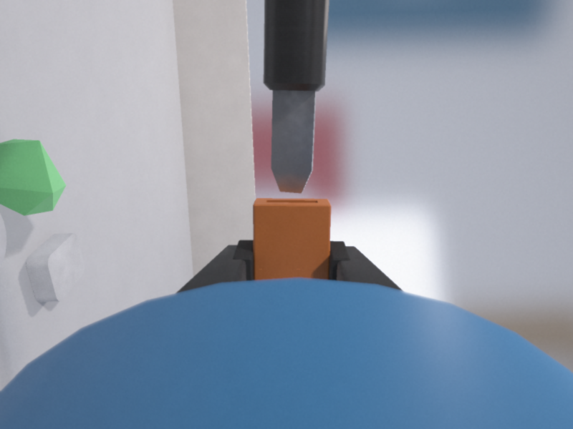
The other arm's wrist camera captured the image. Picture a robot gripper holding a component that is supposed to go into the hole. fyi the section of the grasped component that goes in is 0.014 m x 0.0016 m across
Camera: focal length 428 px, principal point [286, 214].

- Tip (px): [290, 192]
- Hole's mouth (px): [292, 201]
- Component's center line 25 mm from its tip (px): [293, 117]
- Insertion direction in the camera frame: [-0.01, 0.98, 0.21]
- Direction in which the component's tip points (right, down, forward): [-0.03, 0.97, 0.26]
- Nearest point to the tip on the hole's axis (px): [292, 196]
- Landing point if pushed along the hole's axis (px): [290, 197]
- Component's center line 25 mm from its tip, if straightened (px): [291, 117]
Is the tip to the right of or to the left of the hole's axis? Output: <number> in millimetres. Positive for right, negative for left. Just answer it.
-0.4
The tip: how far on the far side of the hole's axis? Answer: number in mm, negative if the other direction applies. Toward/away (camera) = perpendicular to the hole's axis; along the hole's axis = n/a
8.1
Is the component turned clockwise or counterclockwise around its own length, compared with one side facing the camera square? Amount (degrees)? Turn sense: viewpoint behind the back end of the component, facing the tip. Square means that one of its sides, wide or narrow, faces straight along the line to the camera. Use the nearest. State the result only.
14° clockwise
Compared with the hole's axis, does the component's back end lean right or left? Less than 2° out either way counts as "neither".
neither
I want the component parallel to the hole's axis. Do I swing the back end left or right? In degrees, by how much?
1° left
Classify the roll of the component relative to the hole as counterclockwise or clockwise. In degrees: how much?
14° clockwise
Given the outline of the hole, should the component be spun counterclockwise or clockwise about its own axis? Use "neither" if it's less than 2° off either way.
Counterclockwise
